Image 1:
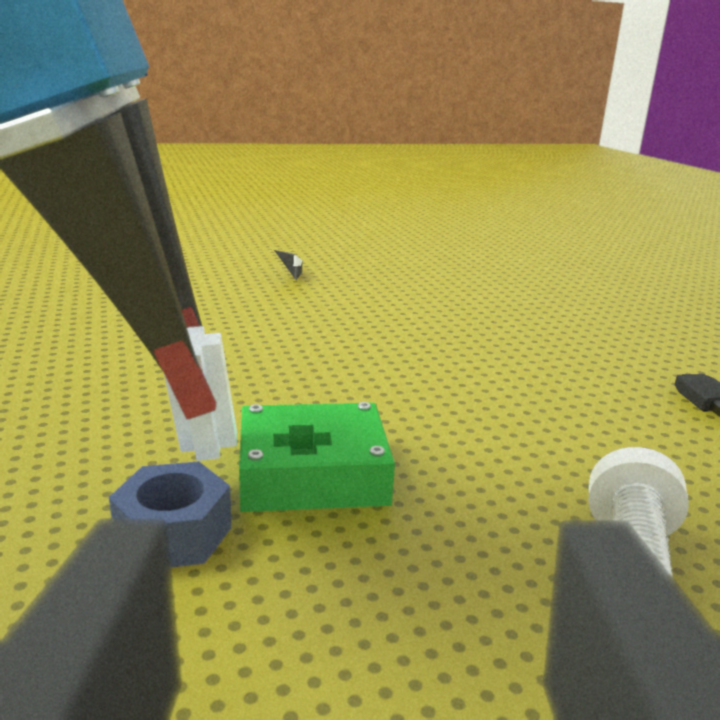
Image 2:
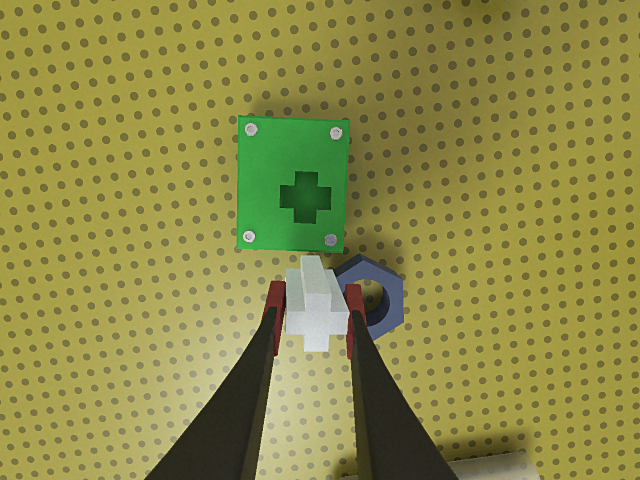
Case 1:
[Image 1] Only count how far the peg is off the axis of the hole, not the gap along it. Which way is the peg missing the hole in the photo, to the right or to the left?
It's missing it to the left.

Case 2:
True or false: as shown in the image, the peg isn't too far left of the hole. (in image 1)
False

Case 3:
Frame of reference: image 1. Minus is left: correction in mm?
32 mm

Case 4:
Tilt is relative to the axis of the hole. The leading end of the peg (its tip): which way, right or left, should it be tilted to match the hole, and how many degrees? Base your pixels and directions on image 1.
Left, 6°

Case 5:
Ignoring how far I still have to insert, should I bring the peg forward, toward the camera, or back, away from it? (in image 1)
I should bring it back.

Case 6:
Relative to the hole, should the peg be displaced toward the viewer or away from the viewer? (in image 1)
Away from the viewer

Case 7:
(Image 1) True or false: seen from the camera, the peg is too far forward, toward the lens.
True

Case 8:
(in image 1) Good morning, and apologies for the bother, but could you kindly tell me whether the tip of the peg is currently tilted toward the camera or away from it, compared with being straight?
Away

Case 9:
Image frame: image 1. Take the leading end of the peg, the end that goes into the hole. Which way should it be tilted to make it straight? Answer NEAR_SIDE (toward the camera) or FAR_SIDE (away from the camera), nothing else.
NEAR_SIDE

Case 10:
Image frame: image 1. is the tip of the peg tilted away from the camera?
yes
